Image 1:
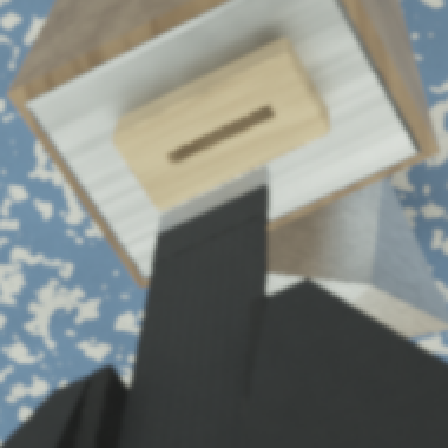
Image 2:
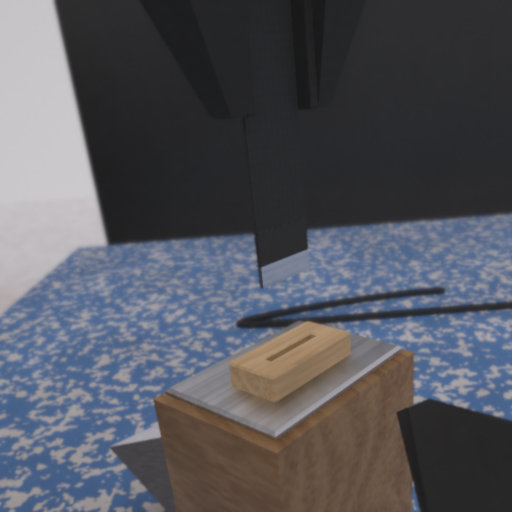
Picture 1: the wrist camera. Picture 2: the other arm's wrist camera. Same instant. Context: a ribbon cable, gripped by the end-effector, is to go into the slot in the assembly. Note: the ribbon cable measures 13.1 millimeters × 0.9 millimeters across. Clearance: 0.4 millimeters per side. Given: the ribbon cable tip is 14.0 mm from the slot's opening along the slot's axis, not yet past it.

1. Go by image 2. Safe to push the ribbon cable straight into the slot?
Yes. It's lined up and straight, so guide it straight in.
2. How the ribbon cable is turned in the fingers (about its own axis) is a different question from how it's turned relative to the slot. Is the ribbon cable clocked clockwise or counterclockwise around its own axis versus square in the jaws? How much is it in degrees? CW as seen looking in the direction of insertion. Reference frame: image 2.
0 deg
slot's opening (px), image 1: (220, 135)
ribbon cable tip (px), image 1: (214, 193)
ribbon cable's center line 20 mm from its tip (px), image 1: (203, 299)
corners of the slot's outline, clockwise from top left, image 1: (166, 154), (268, 105), (275, 116), (173, 165)
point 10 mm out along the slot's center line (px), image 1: (216, 175)
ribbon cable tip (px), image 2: (285, 278)
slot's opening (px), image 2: (291, 346)
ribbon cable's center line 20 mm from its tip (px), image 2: (276, 167)
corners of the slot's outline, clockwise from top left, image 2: (264, 358), (310, 333), (316, 334), (271, 360)
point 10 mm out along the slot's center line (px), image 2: (287, 298)
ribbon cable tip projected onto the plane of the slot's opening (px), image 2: (291, 346)
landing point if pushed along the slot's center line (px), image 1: (220, 135)
